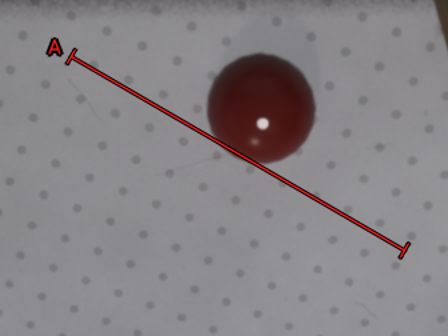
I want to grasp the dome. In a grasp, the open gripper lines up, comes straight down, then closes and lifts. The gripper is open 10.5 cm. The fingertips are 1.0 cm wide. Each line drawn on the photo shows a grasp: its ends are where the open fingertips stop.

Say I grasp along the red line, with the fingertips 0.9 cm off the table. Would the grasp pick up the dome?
No
